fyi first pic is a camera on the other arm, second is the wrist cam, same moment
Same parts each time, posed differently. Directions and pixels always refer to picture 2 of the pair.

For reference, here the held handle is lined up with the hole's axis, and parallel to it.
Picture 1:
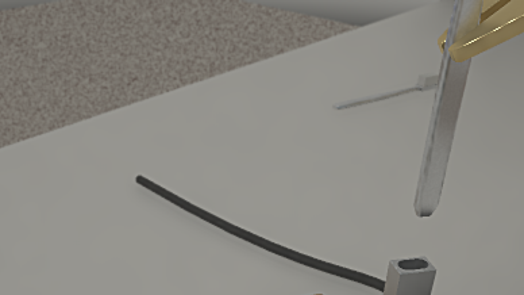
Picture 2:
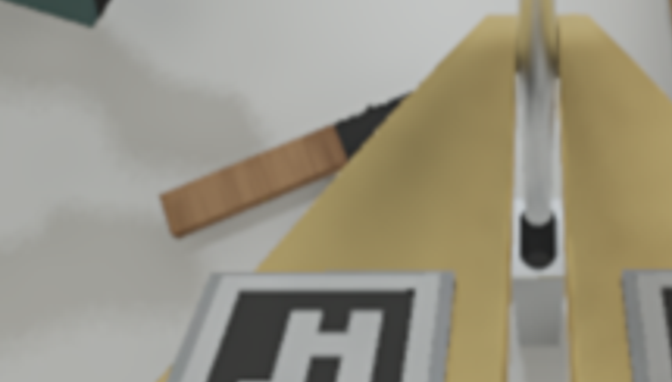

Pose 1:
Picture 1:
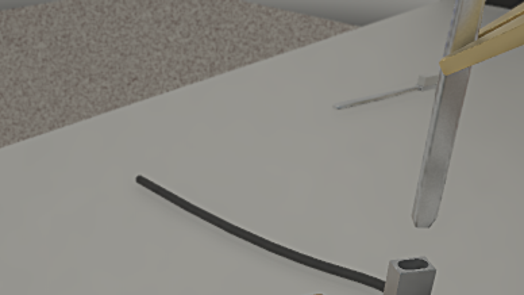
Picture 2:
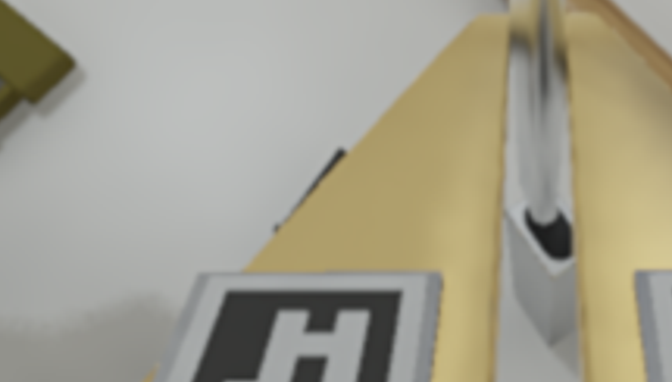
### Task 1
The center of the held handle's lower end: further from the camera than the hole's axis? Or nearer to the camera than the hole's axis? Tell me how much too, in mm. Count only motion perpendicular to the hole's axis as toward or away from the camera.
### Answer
0 mm
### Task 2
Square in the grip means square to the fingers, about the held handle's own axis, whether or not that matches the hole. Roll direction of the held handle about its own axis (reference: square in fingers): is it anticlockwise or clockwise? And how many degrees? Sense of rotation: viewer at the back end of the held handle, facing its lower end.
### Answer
21° anticlockwise
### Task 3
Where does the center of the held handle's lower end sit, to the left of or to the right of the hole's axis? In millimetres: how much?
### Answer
2 mm left
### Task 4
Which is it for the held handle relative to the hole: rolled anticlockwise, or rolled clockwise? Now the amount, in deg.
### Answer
13° clockwise
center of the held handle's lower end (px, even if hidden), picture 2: [538, 202]
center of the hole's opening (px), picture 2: [551, 229]
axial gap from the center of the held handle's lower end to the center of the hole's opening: 17 mm

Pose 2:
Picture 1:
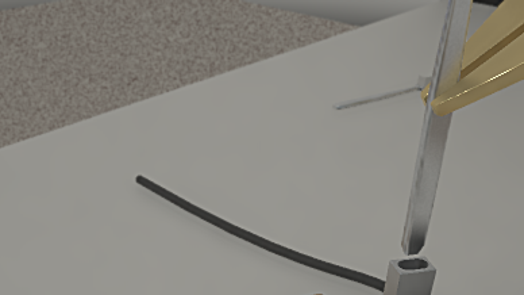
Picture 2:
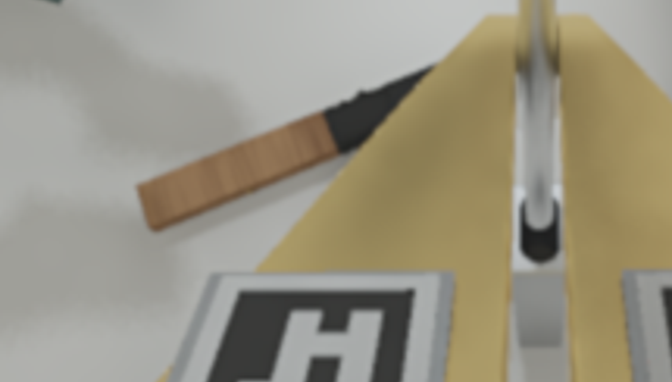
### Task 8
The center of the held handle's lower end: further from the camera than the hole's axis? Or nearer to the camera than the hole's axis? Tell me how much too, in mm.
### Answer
2 mm further
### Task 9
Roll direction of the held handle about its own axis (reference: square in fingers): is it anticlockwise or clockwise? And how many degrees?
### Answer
0°
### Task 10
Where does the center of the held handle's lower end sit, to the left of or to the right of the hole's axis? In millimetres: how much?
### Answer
0 mm
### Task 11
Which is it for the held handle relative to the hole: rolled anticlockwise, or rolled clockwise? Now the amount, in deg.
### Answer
0°
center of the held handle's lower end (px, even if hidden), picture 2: [539, 207]
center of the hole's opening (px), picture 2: [539, 227]
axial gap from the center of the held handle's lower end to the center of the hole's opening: 5 mm

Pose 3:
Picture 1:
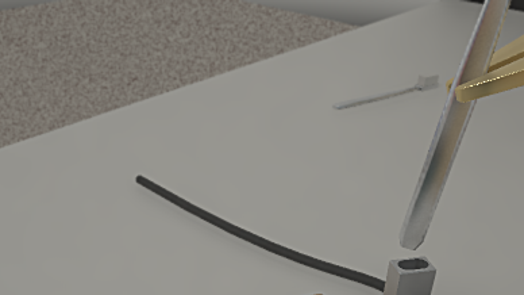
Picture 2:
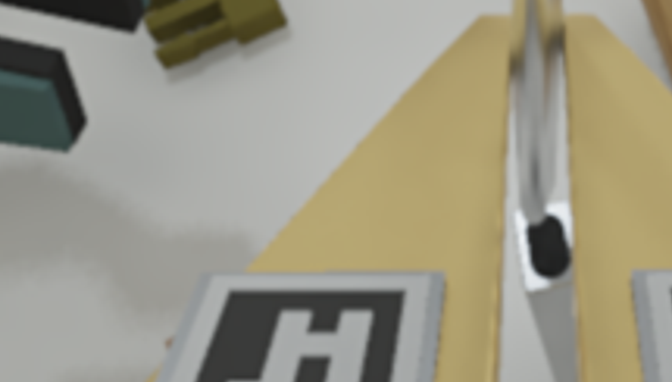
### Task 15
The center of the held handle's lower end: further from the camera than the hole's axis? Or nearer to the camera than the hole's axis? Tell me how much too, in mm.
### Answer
4 mm further
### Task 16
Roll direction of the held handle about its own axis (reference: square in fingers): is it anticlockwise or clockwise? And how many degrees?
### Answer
16° clockwise
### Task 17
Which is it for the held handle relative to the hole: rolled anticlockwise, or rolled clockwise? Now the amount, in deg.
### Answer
26° clockwise
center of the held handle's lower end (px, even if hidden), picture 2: [538, 202]
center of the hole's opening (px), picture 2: [547, 245]
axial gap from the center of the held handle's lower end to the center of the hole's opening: 8 mm

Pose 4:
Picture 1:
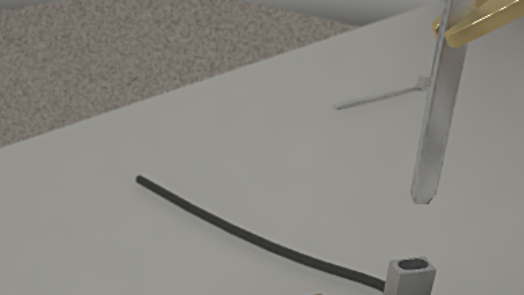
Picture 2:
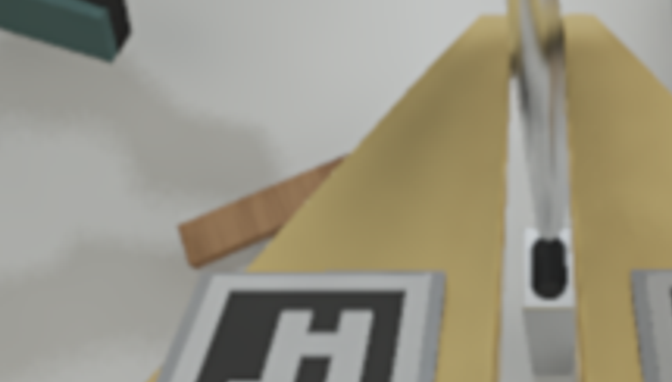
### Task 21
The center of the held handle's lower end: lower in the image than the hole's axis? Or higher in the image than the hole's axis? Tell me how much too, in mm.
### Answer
1 mm higher
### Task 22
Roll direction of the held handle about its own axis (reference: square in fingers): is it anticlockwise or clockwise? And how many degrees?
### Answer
14° clockwise
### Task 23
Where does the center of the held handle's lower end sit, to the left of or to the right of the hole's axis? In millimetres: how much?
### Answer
1 mm right
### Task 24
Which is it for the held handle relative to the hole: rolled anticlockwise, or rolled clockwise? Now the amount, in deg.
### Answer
14° clockwise
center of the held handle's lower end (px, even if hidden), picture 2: [554, 218]
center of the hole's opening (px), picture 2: [548, 267]
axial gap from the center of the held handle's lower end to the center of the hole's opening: 25 mm
